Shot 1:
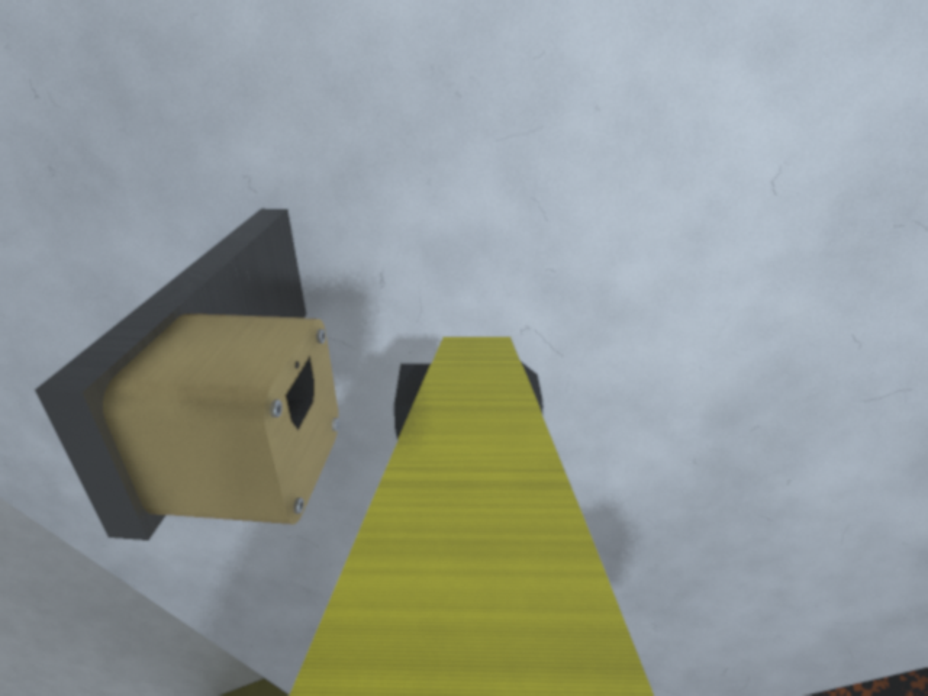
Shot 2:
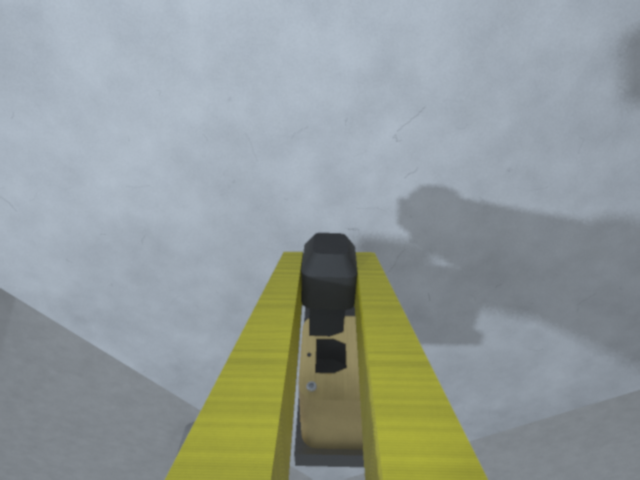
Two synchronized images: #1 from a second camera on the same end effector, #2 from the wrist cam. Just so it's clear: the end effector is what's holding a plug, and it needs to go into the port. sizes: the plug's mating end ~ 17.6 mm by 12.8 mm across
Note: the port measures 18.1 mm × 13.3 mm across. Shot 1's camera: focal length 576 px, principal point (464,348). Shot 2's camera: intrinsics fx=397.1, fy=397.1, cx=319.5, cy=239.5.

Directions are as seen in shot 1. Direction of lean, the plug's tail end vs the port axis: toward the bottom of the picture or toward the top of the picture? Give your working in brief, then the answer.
Tip at (398,404)
10 mm back along its center line: (438,404)
If it were straight, that would be at (438,406)
The difference has a component of 1.6 px toward the top of the picture
At about 4.08 px/mm, that's 1.6 / 4.08 = 0.4 mm
Its tail end leans asin(0.4 / 10) = 2° that way, so its tip points toward the bottom of the picture
Answer: Up
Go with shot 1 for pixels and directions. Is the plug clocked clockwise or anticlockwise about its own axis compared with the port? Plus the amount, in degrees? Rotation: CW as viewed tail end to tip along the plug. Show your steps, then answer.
Across its tip, its midline runs from (396,382) to (399,424)
Matched to the port, that would run from (396,382) to (399,424)
So it's rolled about 0°
Answer: 0 degrees
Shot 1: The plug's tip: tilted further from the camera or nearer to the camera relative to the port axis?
Nearer
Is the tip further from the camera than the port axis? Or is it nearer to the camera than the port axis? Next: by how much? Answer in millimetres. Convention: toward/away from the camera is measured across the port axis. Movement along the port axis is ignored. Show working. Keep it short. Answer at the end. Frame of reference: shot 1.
Shot 1: tip at (398,404), port at (302,395)
Shot 2: tip at (326,320), port at (330,355)
Let g be the gap along the axis, d the offset away from shot 1's camera, and s the offset downward in shot 1
s ≈ 0.9 mm
In shot 1 it looks 22.9 mm out along the axis: 0.93 g + 0.36 d = 22.9
In shot 2 it looks -1.9 mm across the axis (right is positive): 0.6 d + 0.8 s = -1.9
Solving: g = 26.3 mm, d = -4.4 mm
Answer: 4.4 mm nearer
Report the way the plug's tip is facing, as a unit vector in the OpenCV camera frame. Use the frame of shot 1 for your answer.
[-1.00, -0.02, -0.01]
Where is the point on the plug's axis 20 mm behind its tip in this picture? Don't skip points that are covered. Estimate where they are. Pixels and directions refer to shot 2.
(328,278)
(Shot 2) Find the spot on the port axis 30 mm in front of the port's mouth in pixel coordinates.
(331,306)
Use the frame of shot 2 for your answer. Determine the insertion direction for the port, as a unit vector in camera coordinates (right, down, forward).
[0.01, 0.81, 0.59]
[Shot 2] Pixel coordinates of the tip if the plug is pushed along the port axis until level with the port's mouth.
(326,363)
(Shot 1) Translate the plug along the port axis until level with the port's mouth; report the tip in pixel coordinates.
(295,398)
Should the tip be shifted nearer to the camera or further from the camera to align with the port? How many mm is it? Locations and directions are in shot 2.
4.0 mm further
